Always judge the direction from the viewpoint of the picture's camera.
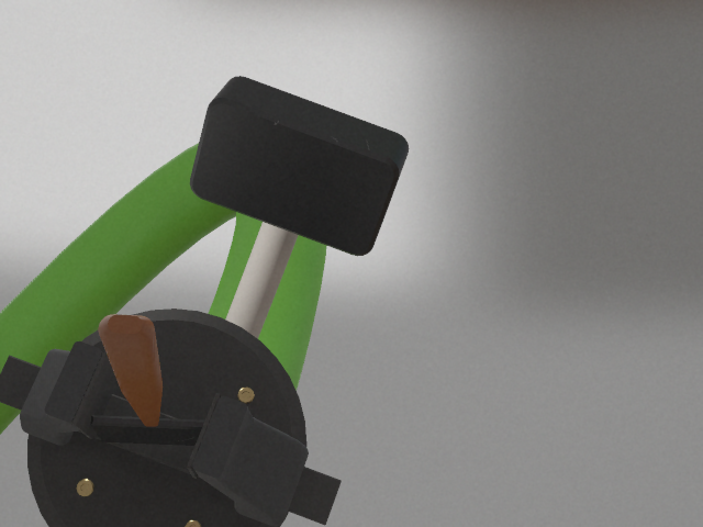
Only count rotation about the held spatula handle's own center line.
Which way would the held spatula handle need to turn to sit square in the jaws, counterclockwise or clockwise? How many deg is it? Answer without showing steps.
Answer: Clockwise, 19°

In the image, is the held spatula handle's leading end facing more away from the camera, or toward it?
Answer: Toward
